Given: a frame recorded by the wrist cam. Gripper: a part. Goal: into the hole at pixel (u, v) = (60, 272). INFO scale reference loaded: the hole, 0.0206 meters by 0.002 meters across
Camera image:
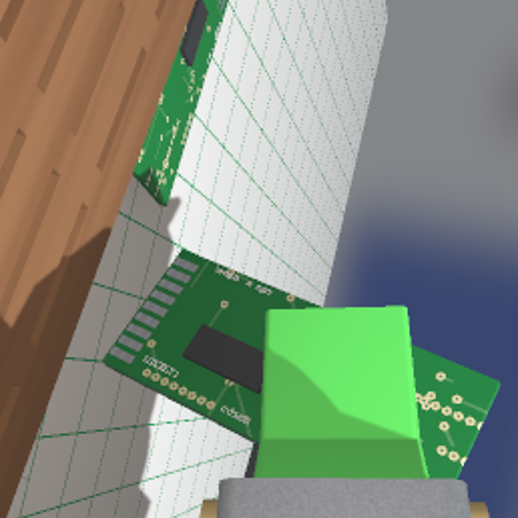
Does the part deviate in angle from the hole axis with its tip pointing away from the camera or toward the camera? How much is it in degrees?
away, 7°

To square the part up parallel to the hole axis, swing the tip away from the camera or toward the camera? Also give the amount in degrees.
toward, 7°

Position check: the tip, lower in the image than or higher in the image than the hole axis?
lower

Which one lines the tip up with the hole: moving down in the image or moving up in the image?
up

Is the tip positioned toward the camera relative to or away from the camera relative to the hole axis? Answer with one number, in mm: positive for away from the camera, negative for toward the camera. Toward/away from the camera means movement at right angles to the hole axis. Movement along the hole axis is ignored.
+6.4

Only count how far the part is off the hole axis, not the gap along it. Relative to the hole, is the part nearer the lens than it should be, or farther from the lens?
Farther

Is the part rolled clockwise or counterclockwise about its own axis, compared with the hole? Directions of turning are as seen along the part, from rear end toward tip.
clockwise

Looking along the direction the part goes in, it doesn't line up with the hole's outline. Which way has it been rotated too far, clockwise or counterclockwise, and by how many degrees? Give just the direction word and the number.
clockwise 11

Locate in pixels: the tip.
[144, 305]

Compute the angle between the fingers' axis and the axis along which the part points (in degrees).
62°

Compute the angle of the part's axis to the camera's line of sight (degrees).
61°

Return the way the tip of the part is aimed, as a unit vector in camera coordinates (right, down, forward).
[-0.84, -0.37, 0.39]

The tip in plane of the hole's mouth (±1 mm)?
no

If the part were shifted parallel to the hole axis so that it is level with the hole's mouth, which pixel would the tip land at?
[79, 290]

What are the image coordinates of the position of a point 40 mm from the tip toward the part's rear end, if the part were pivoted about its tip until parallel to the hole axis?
[433, 370]

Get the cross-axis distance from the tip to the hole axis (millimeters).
6.7 mm
